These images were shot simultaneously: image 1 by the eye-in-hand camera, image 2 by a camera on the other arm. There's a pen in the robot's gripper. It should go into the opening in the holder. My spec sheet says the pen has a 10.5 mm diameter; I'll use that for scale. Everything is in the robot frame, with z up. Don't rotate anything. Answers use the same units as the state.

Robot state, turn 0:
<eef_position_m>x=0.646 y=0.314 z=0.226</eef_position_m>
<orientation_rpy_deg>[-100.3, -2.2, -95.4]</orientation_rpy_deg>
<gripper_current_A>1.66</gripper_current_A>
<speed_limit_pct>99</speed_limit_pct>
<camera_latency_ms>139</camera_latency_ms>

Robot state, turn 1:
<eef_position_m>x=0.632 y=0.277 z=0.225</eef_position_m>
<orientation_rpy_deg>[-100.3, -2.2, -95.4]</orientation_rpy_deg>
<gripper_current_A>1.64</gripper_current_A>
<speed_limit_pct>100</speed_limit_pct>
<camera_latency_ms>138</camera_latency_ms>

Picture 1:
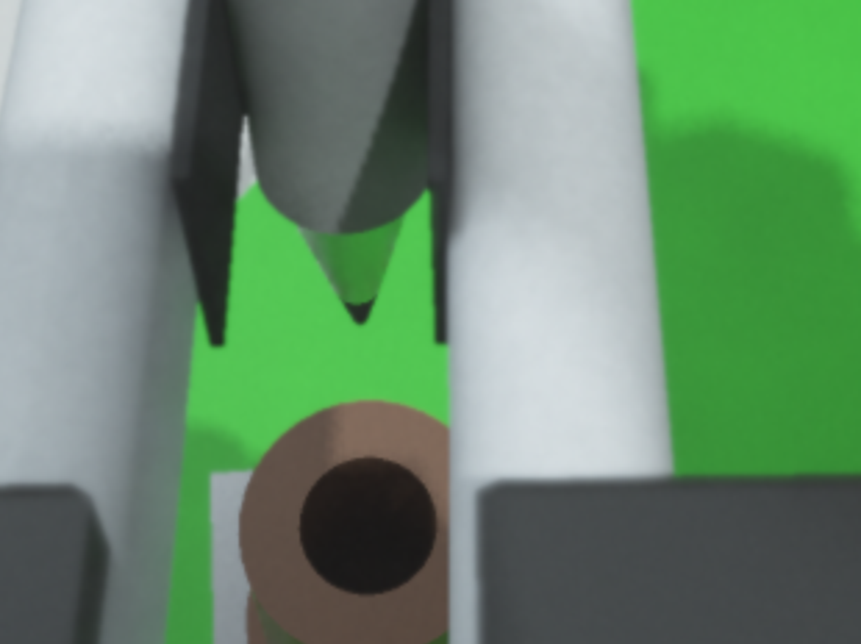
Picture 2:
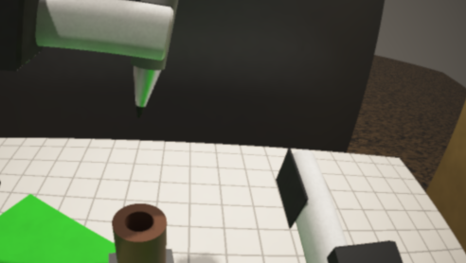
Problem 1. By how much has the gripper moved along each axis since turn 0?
x=-0.014 y=-0.037 z=-0.001
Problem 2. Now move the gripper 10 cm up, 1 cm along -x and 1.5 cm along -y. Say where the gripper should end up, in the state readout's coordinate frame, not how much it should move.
x=0.622 y=0.262 z=0.325
